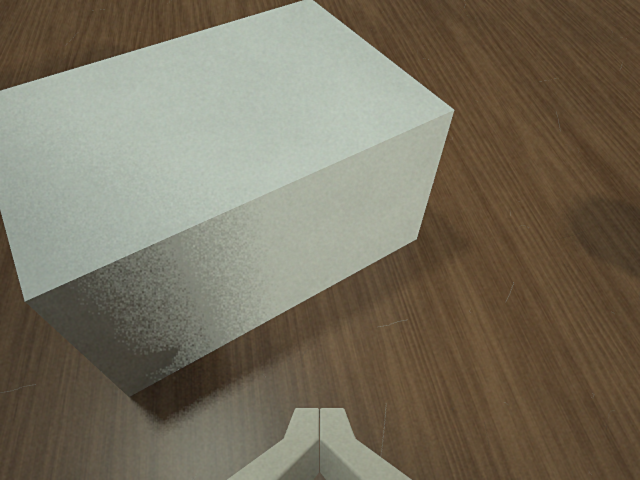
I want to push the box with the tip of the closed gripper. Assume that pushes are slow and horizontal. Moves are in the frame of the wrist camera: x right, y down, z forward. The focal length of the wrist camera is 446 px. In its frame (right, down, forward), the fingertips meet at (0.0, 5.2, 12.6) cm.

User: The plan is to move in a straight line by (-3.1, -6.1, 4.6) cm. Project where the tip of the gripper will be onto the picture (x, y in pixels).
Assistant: (237, 215)

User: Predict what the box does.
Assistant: It slides along with almost no turn.

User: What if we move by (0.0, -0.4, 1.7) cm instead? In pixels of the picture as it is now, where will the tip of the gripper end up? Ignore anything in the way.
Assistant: (319, 388)

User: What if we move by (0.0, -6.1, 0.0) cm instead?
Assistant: (319, 206)
